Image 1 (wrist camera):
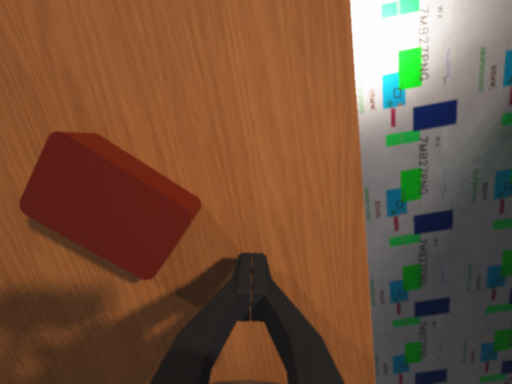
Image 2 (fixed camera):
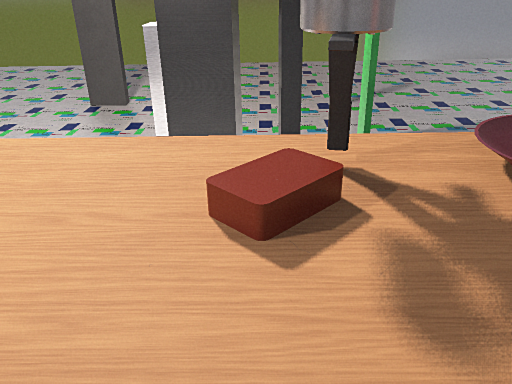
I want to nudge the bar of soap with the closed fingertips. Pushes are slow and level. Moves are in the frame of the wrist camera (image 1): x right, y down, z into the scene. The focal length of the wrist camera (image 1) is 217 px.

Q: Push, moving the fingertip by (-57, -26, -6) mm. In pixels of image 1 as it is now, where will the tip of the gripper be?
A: (160, 226)

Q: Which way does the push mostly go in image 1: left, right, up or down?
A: left

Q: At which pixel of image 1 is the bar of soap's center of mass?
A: (119, 205)

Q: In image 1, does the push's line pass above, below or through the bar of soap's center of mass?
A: Through it

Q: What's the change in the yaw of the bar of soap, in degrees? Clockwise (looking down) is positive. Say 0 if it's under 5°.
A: 0

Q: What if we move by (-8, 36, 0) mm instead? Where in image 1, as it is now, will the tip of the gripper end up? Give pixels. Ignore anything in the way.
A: (240, 319)

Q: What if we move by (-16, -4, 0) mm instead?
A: (227, 257)

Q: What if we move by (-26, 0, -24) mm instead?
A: (203, 279)

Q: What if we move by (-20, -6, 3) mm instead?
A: (221, 253)

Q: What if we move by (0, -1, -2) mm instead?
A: (252, 263)

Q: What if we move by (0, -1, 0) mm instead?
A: (252, 262)
